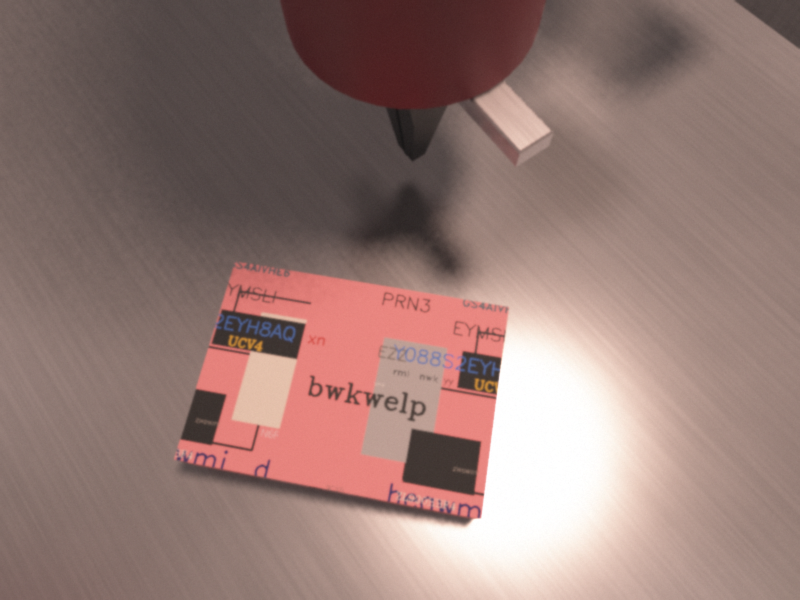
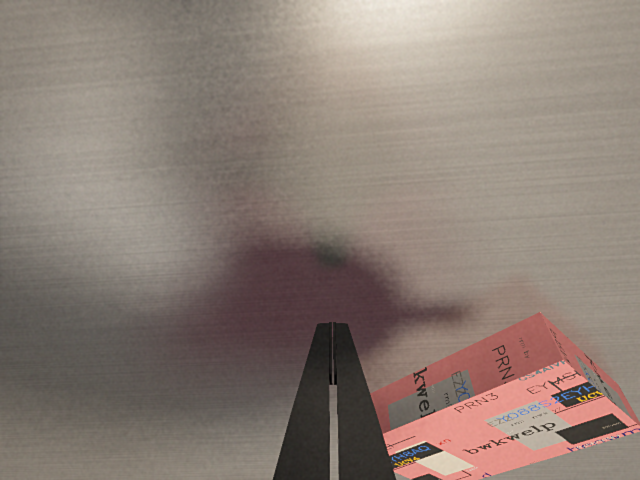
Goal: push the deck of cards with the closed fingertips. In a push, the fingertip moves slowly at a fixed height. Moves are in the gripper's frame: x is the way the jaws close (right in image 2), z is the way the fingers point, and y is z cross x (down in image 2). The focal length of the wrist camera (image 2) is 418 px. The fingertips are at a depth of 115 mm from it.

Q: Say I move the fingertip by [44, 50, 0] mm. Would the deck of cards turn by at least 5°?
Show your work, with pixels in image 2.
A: The push goes from [332, 327] to [458, 413].
In image 2, it goes mostly right.
The center of mass is at [480, 417]. Projected to the push's height, it's at [483, 428].
The push's line passes through the center of mass.
Pushing right, through the center of mass, slides it with almost no turn.
Answer: No
